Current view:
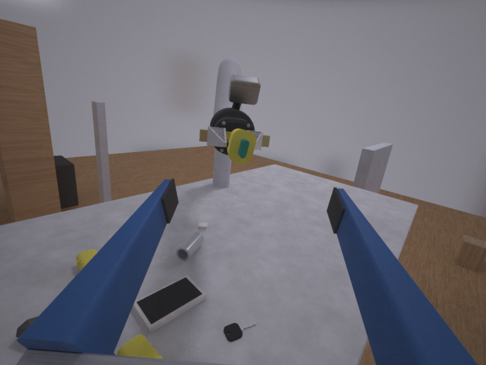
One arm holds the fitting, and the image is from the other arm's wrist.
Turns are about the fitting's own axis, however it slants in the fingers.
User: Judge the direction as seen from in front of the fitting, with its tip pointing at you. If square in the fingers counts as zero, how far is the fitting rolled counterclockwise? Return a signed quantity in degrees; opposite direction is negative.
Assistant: -10

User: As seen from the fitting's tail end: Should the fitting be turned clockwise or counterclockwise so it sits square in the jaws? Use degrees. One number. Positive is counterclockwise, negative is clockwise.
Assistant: -10

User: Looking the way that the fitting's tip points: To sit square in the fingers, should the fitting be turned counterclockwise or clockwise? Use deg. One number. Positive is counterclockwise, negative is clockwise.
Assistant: -10

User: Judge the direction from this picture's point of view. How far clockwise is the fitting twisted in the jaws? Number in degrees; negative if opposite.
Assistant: 10
